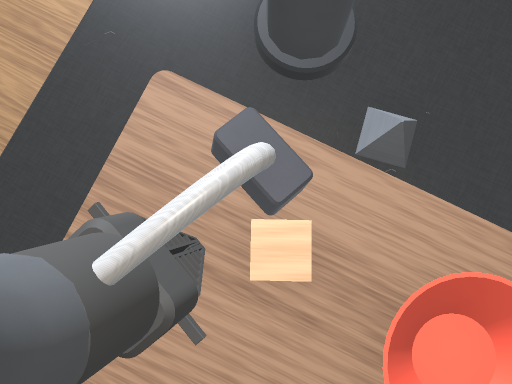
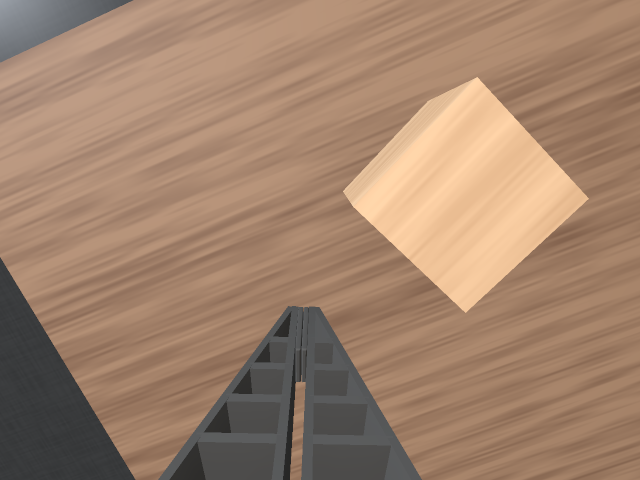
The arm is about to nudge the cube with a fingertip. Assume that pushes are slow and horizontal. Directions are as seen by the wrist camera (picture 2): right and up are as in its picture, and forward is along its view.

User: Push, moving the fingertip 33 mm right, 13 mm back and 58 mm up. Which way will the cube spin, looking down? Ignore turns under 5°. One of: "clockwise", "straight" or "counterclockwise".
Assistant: clockwise
